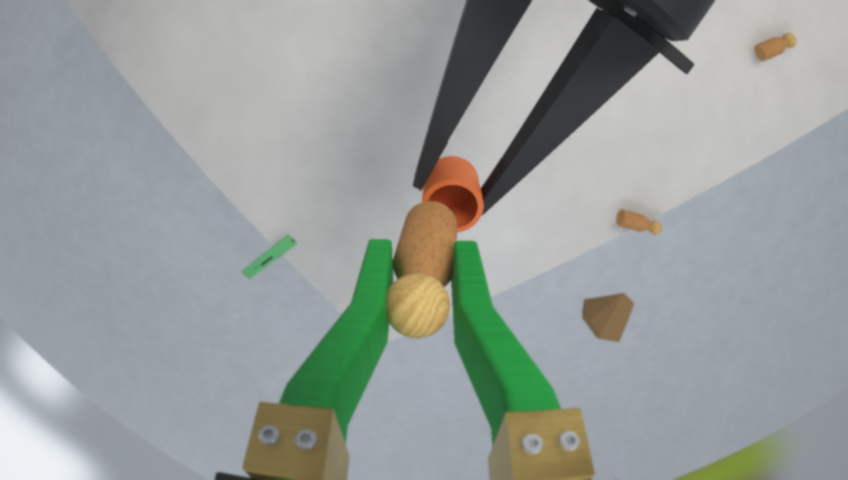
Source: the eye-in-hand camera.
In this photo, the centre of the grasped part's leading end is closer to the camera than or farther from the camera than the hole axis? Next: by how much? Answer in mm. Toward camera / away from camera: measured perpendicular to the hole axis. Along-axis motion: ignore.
2.9 mm farther
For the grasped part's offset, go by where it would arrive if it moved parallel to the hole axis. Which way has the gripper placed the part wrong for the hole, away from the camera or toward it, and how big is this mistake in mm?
Away from the camera, 2.9 mm.
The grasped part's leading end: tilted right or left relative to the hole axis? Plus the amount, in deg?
3° right
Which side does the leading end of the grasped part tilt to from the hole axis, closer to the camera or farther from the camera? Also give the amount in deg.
8° farther
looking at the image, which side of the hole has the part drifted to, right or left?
left
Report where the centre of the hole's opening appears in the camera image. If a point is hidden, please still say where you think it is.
[452, 207]
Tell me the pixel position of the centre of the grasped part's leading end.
[430, 225]
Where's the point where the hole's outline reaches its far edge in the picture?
[452, 228]
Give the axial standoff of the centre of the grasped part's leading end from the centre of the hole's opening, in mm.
8.9
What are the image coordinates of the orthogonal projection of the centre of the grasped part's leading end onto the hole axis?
[453, 218]
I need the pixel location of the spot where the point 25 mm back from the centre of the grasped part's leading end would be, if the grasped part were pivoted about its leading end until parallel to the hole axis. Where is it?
[429, 263]
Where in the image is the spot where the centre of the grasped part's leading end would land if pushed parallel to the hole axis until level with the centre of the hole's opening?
[431, 213]
